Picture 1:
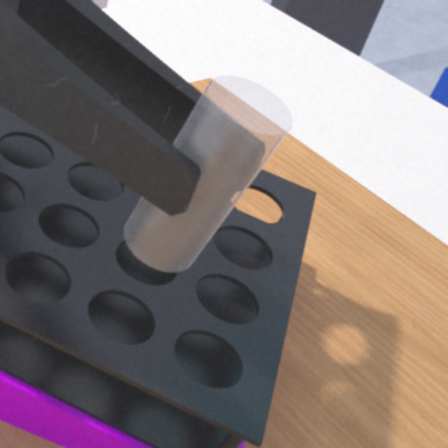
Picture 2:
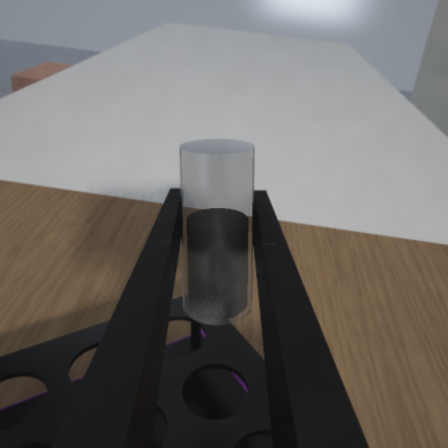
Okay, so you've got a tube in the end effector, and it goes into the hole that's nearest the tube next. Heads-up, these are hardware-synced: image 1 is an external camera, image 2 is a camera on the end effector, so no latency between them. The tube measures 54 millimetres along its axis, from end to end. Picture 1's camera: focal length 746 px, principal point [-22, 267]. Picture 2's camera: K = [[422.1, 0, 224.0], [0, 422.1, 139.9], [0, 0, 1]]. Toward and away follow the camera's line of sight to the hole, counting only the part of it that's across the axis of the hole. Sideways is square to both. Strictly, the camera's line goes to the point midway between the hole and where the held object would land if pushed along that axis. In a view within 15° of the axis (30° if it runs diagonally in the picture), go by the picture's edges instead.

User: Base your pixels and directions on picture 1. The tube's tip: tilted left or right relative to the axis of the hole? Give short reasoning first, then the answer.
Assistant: Tip at [157, 244]
50 mm back along its center line: [241, 117]
If it were straight, that would be at [227, 109]
The difference has a component of 16.6 px right
At about 4.0 px/mm, that's 16.6 / 4.0 = 4.2 mm
Its back end leans asin(4.2 / 50) = 5° that way, so its tip points left
So: Left
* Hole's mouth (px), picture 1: [121, 316]
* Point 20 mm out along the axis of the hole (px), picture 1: [141, 277]
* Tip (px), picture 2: [217, 306]
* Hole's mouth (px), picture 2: [215, 389]
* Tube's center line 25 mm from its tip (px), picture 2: [217, 235]
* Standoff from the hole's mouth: 34.5 mm
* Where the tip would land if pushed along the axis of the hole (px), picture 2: [215, 390]
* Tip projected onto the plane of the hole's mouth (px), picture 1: [121, 315]

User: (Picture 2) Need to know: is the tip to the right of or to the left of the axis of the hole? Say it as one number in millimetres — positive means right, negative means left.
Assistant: -0.1
